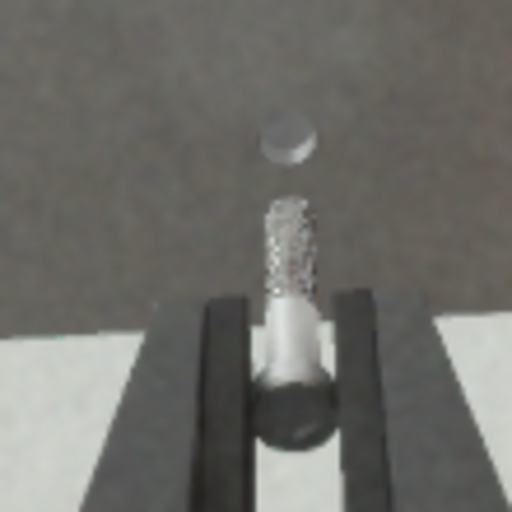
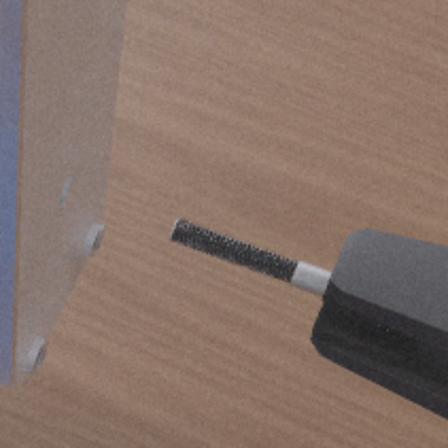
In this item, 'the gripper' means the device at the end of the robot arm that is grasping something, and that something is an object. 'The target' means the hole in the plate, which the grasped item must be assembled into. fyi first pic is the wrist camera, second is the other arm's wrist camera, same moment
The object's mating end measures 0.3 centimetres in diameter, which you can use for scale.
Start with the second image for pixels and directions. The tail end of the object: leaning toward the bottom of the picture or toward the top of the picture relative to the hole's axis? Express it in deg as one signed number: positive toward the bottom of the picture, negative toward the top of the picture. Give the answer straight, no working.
0

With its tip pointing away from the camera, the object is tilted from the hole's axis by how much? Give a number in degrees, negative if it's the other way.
0
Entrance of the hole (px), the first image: (286, 138)
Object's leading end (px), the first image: (289, 218)
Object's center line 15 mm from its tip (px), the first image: (292, 327)
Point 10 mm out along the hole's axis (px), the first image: (287, 198)
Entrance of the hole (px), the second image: (65, 189)
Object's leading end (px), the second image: (173, 229)
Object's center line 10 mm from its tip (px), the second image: (260, 260)
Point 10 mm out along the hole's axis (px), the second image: (149, 219)
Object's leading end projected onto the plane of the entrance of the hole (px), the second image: (65, 189)
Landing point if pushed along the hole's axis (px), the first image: (287, 139)
